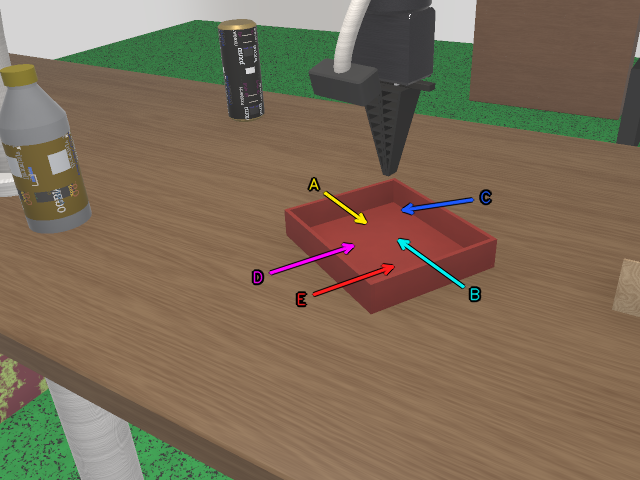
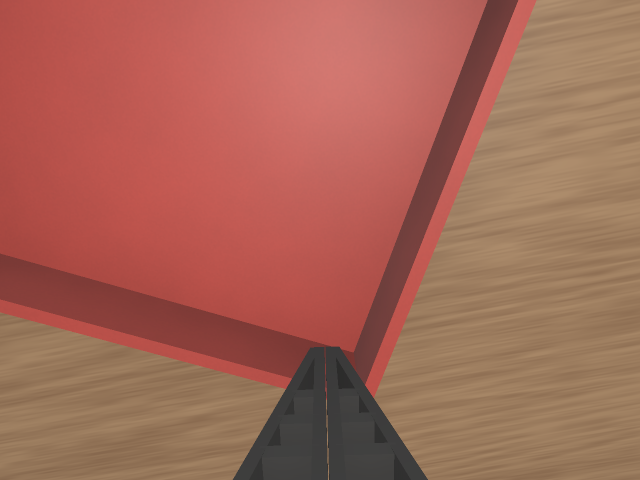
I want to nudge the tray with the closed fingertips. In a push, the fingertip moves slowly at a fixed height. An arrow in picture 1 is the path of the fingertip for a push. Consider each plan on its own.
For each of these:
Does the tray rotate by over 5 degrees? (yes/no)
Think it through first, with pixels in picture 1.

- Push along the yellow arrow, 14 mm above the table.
Center of mass: [384, 242]
Path: [325, 193] to [364, 222]
The line of the push goes through the center of mass.
That leaves almost no lever to turn it.
Answer: no

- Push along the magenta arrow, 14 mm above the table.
Center of mass: [384, 242]
Path: [271, 272] to [352, 246]
Looking along the push, its line passes 3 mm left of the center of mass.
That leaves almost no lever to turn it.
Answer: no

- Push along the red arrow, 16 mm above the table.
Center of mass: [384, 242]
Path: [314, 294] to [392, 266]
Looking along the push, its line passes 47 mm right of the center of mass.
Pushing on the right turns it counterclockwise.
Answer: yes

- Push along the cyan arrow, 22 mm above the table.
Center of mass: [384, 242]
Path: [463, 286] to [399, 240]
The line of the push goes through the center of mass.
That leaves almost no lever to turn it.
Answer: no
